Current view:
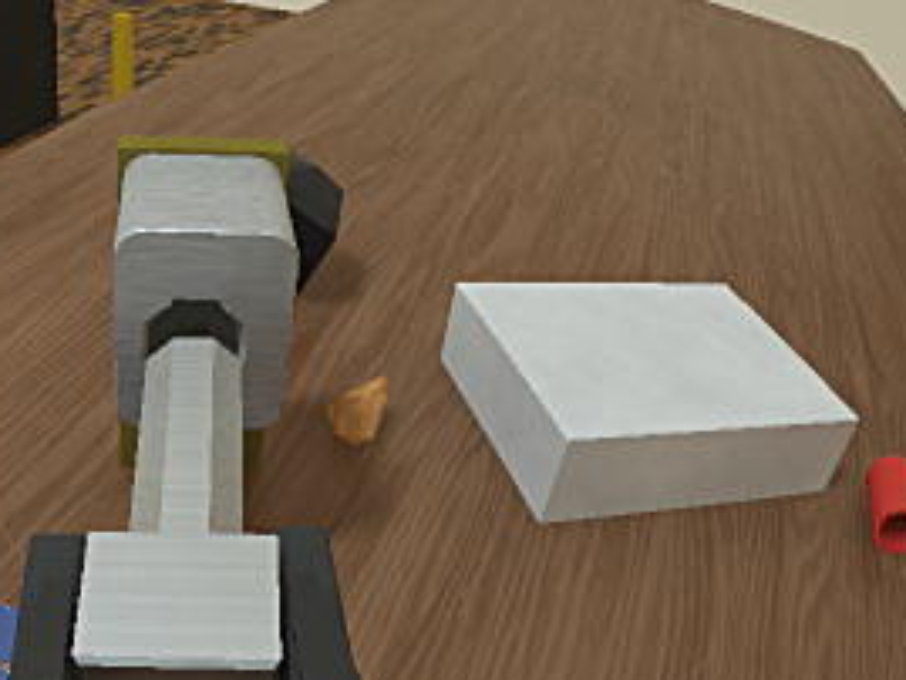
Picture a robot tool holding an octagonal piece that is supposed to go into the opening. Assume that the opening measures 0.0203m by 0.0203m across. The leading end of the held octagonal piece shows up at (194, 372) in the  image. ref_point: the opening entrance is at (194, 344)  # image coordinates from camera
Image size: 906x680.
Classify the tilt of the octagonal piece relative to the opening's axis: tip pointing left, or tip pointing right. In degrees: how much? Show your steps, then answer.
Tip at (194, 372)
50 mm back along its center line: (185, 558)
If it were straight, that would be at (196, 540)
The difference has a component of 11.1 px left
At about 5.94 px/mm, that's 11.1 / 5.94 = 1.9 mm
Its rear end leans asin(1.9 / 50) = 2° that way, so its tip points right
So: Right, 2 degrees
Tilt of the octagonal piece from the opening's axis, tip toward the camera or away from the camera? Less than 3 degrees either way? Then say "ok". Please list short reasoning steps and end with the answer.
If it were straight, the octagonal piece would be seen about 34° from end-on
It's seen about 39° from end-on
Its rear end leans 39 - 34 = 5° away from the camera, so its tip points toward the camera
So: Toward
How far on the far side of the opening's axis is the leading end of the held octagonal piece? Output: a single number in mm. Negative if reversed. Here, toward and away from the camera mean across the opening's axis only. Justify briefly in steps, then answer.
Tip at (194, 372), opening at (194, 344)
Gap along the axis ≈ 9.5 mm
Pushed straight in, it lands at (193, 347)
Its miss has a component of 3.9 px away from the camera
Scale that way ≈ 3.92 px/mm
Offset = 3.9 / 3.92 = 1.0 mm
So: 1.0
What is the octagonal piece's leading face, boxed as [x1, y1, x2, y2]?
[152, 339, 236, 404]
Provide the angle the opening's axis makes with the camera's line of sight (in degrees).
32 degrees
